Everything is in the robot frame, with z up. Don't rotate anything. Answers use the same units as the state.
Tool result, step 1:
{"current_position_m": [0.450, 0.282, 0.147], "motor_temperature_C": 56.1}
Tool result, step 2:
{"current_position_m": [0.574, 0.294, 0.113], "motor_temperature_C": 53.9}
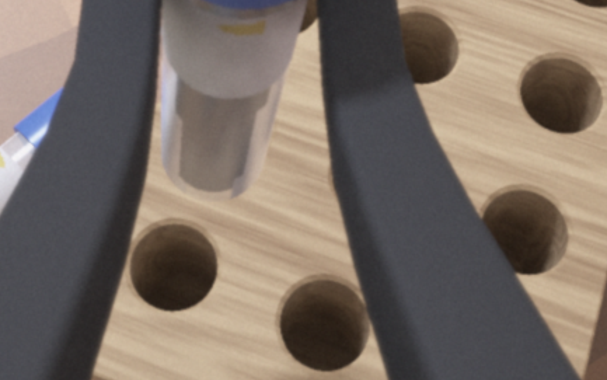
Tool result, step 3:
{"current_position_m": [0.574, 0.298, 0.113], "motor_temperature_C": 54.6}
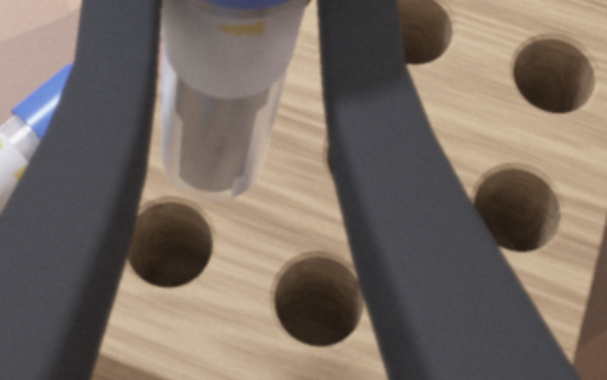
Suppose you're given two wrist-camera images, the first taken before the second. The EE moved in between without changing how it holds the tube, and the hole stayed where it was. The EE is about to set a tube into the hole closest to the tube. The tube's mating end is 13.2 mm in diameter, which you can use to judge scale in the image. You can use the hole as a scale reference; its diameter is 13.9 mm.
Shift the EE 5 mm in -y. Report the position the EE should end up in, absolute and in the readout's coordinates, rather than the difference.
[0.574, 0.293, 0.113]
